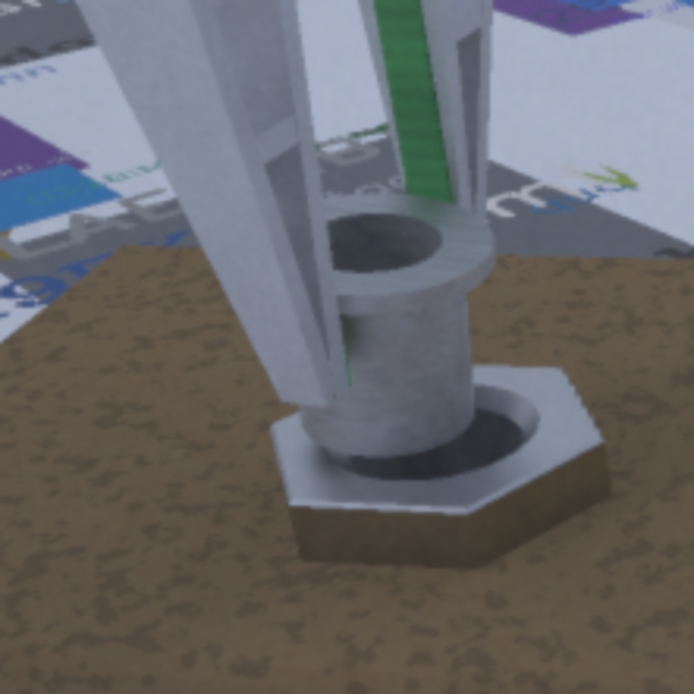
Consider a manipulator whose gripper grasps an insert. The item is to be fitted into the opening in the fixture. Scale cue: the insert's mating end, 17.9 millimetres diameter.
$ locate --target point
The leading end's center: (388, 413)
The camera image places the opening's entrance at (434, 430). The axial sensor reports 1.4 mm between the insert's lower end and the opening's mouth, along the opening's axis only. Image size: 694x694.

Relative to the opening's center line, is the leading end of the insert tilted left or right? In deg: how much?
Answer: left, 5°
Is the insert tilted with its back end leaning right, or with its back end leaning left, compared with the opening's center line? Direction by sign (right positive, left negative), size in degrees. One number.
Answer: 5
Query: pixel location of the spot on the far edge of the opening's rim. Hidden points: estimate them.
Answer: (426, 394)
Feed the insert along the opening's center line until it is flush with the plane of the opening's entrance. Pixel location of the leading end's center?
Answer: (391, 425)
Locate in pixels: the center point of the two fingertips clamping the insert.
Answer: (389, 331)
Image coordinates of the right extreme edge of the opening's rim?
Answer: (520, 416)
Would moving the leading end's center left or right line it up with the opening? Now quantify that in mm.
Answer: right, 4.3 mm
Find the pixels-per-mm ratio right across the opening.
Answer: 9.7
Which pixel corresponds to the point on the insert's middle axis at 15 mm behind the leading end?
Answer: (375, 284)
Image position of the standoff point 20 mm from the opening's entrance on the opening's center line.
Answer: (401, 252)
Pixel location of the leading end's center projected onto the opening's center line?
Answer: (432, 418)
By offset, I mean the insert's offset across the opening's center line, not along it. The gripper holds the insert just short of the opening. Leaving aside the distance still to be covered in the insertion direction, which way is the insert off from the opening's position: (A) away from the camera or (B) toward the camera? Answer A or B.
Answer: A
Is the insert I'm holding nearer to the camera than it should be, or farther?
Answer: It's farther than it should be.
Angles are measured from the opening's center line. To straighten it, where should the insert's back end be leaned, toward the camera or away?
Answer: It should be leaned away from the camera.
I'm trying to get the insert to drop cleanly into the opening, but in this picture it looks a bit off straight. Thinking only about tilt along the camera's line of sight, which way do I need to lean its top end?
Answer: Away from the camera
